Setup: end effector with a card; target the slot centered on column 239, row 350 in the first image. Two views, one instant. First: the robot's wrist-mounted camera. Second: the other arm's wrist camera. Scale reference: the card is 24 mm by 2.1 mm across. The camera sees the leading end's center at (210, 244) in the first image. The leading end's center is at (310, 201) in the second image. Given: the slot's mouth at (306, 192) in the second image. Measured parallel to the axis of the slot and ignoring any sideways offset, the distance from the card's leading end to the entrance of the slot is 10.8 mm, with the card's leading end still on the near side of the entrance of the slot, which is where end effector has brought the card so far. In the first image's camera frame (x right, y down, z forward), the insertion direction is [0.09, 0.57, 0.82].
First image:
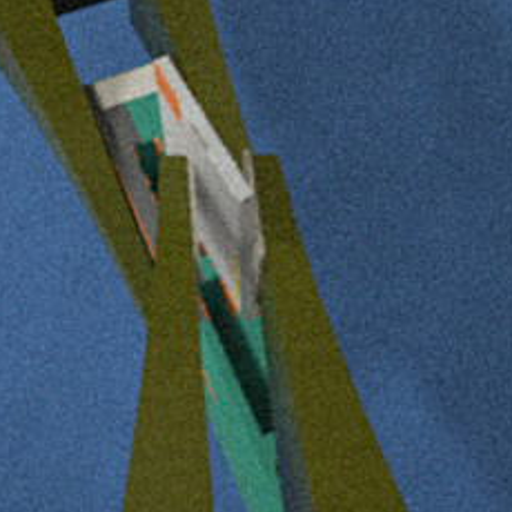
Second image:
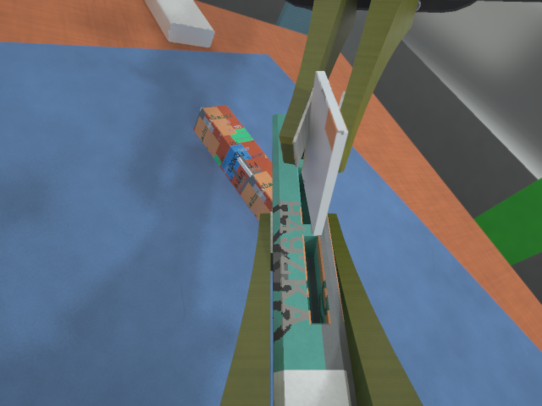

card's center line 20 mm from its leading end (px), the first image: (204, 175)
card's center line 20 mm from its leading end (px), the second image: (321, 144)
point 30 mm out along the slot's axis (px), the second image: (316, 115)
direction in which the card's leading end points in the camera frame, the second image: [-0.03, 0.67, 0.74]
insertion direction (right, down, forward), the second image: [0.00, 0.66, 0.75]
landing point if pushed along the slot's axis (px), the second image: (307, 224)
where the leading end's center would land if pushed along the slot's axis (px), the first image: (211, 275)

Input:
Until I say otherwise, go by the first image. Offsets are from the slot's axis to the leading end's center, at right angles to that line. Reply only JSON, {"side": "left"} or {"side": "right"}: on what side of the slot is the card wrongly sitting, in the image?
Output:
{"side": "left"}

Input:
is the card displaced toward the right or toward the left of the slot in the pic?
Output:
toward the left

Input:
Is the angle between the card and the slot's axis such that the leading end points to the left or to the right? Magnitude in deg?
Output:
1° right

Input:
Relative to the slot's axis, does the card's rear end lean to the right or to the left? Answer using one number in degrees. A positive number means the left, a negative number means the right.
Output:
1

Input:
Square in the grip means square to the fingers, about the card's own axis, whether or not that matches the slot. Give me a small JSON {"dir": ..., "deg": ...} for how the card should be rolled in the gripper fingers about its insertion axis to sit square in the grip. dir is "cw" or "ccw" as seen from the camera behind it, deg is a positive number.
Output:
{"dir": "cw", "deg": 23}

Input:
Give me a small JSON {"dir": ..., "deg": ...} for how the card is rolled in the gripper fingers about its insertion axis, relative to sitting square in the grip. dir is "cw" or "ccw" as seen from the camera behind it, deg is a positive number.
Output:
{"dir": "ccw", "deg": 23}

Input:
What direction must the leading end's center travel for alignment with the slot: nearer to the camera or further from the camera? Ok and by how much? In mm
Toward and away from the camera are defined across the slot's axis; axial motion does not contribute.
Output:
12.8 mm nearer

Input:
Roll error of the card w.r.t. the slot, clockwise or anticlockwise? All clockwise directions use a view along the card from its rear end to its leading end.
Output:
anticlockwise

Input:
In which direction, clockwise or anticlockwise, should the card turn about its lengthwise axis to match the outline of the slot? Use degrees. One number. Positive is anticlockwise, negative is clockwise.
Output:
-4
